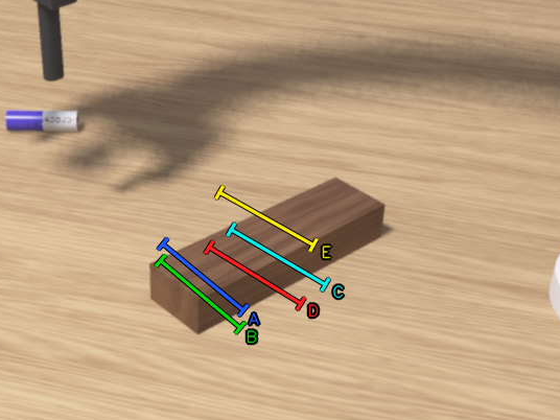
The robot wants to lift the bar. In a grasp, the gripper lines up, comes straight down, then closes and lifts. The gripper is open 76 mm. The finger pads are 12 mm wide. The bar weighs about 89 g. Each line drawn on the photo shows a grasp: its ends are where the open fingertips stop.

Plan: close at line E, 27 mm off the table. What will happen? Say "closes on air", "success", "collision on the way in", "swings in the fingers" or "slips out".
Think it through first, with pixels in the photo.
Open fingertips: (219, 192) and (313, 245)
Way in: clear.
Between the pads: nothing. They close 3 mm short of it.
Answer: closes on air
